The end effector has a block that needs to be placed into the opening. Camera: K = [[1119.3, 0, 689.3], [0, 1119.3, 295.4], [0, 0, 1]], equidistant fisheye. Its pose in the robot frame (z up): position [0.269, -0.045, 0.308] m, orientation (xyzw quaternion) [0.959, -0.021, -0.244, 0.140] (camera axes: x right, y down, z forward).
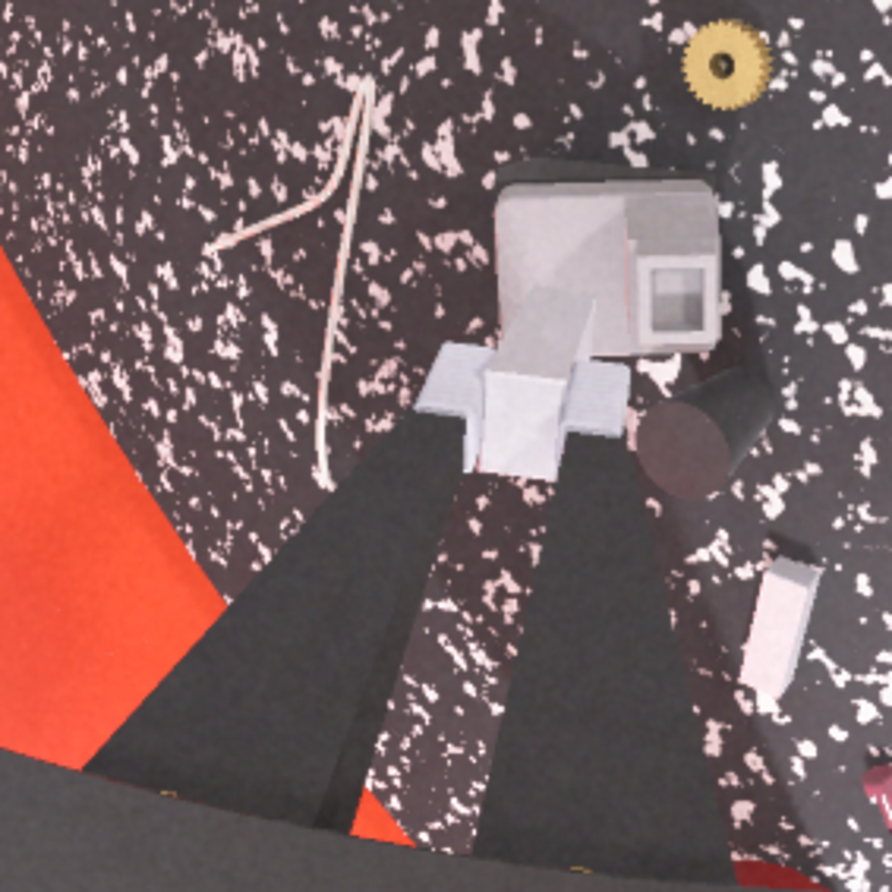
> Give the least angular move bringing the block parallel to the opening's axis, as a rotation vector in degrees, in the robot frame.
[4, 5, -2]
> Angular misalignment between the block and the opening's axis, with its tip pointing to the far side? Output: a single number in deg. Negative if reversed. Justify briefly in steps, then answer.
Tip at (561, 328)
50 mm back along its center line: (522, 424)
If it were straight, that would be at (555, 443)
The difference has a component of 21.7 px to the near side
At about 6.18 px/mm, that's 21.7 / 6.18 = 3.5 mm
Its tail end leans asin(3.5 / 50) = 4° that way, so its tip points to the far side
=> +4
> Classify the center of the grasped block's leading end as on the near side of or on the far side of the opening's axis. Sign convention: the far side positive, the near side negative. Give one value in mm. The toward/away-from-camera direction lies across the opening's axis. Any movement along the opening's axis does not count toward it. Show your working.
Tip at (561, 328), opening at (677, 300)
Gap along the axis ≈ 76.9 mm
Pushed straight in, it lands at (567, 227)
Its miss has a component of 85.5 px to the near side
Scale that way ≈ 3.73 px/mm
Offset = 85.5 / 3.73 = 22.9 mm
=> -22.9
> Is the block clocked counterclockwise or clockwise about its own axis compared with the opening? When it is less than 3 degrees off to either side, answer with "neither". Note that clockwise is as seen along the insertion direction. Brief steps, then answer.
Across its tip, its midline runs from (533, 325) to (589, 332)
Matched to the opening, that would run from (533, 329) to (589, 328)
So it's rolled about 8° clockwise
=> Clockwise
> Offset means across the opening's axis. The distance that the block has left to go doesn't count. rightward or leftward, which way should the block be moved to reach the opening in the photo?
rightward
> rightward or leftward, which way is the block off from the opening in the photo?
leftward
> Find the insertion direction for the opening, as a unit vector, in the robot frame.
[-0.54, 0.06, -0.84]
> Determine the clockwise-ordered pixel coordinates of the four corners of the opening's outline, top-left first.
(650, 268), (703, 267), (703, 331), (651, 333)
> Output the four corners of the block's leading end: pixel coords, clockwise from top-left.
(536, 287), (593, 294), (585, 369), (529, 362)
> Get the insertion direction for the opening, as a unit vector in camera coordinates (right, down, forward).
[-0.09, -0.31, 0.95]
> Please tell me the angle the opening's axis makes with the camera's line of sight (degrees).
19 degrees
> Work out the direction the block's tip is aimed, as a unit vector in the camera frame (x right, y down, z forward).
[0.01, -0.25, 0.97]
